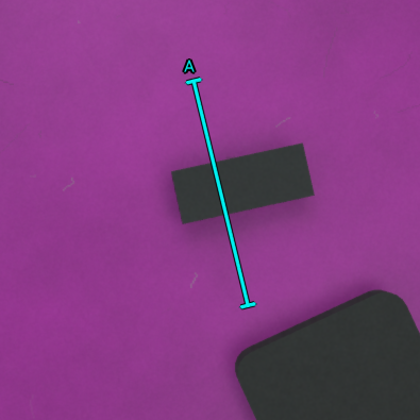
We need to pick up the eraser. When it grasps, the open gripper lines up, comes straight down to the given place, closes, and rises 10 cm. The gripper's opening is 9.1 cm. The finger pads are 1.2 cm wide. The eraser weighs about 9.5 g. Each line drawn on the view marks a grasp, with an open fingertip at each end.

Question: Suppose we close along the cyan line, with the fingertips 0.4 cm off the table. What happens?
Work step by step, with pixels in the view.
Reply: Open fingertips: (193, 81) and (247, 305)
Way in: clear.
The fingers overlap it by 0.7 cm from their tips.
Width at the pads: 1.9 cm
Once gripped, the pads press on it head-on.
Weight: about 9.5 g
Center of mass: (241, 184), 0.8 cm horizontally from the middle of where it's gripped
The pads can hold that.
Answer: It's held firmly, and lifts cleanly.
